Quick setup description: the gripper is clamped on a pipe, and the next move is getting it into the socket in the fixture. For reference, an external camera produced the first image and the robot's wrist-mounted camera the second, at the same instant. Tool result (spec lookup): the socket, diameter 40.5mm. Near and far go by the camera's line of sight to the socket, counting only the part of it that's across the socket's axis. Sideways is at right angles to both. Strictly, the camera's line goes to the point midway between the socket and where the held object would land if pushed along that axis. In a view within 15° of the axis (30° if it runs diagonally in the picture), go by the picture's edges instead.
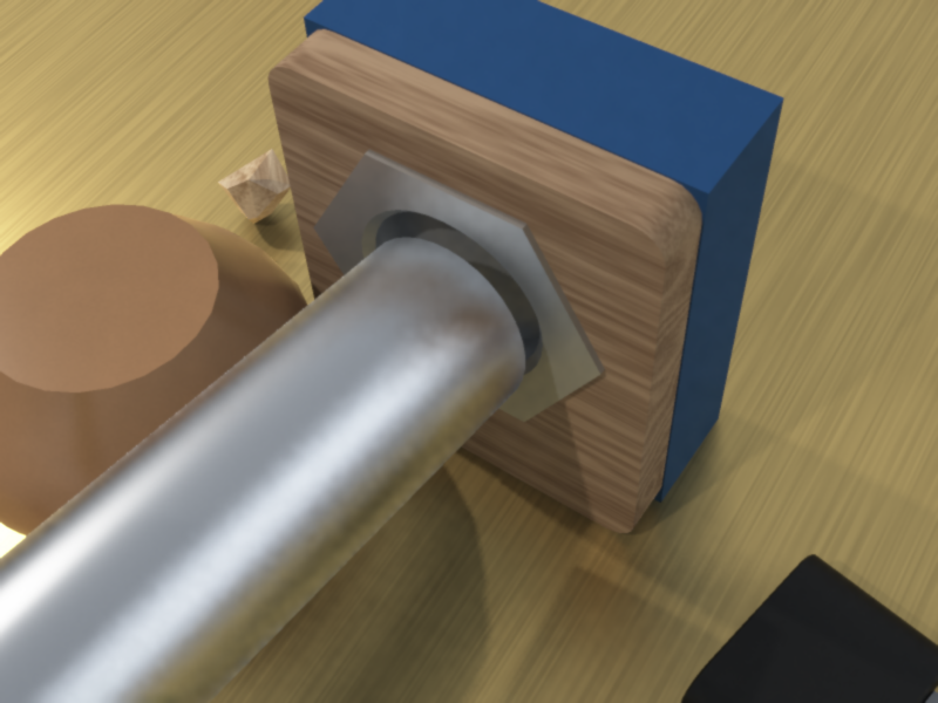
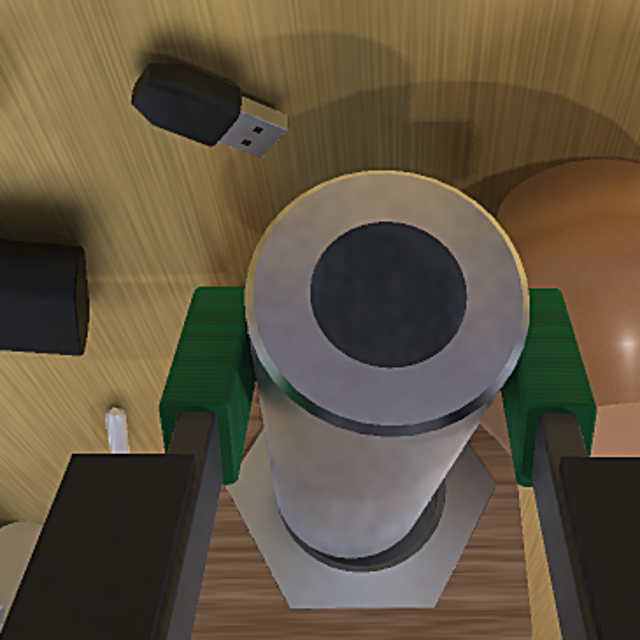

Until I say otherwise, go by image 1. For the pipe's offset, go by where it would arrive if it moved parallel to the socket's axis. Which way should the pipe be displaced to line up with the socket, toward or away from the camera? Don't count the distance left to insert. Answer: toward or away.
away
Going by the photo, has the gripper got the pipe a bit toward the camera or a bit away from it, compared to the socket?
A bit toward the camera, 1.3 mm.
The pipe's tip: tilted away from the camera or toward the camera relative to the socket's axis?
away
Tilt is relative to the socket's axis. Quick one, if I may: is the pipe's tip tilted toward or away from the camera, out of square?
Away
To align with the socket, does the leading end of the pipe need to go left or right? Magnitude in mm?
left, 2.4 mm
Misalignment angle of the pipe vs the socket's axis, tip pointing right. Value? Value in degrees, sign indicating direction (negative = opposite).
5
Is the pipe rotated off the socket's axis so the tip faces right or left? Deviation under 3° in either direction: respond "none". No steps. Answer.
right
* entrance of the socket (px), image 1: (449, 297)
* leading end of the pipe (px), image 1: (443, 322)
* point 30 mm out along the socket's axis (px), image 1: (359, 399)
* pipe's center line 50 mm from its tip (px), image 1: (272, 479)
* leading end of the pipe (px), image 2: (350, 478)
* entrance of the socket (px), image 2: (361, 485)
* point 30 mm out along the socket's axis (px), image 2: (363, 443)
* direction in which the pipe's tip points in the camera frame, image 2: [-0.05, 0.41, 0.91]
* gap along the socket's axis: 5.9 mm
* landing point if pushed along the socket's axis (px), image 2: (350, 485)
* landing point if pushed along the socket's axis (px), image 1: (461, 302)
